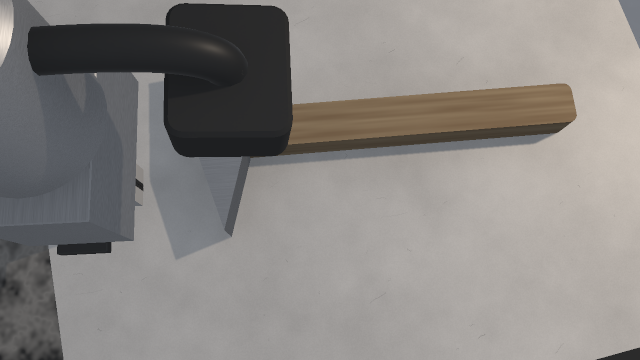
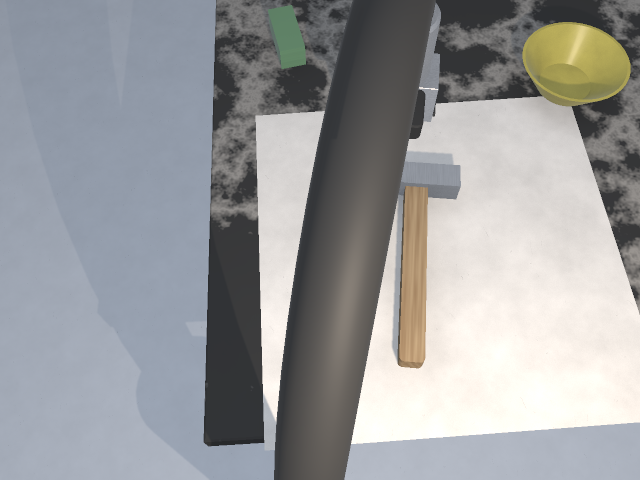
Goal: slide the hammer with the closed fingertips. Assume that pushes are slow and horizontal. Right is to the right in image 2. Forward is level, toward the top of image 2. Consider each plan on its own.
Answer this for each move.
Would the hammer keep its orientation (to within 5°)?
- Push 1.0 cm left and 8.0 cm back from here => No.
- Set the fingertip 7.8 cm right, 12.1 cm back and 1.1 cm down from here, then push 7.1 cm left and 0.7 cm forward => No.
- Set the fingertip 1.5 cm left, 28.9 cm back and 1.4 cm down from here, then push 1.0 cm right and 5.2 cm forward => Yes.
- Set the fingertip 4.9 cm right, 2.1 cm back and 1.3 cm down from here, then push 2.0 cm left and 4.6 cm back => Yes.
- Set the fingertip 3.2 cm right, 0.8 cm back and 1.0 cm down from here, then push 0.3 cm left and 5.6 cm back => Yes.
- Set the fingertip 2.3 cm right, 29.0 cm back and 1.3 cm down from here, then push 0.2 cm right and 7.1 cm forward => Yes.
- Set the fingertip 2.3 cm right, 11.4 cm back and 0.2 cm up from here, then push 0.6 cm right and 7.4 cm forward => Yes.
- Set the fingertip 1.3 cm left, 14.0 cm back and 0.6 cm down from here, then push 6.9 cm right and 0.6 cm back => No.
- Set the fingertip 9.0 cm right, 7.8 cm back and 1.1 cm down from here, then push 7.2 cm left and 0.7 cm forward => Yes.
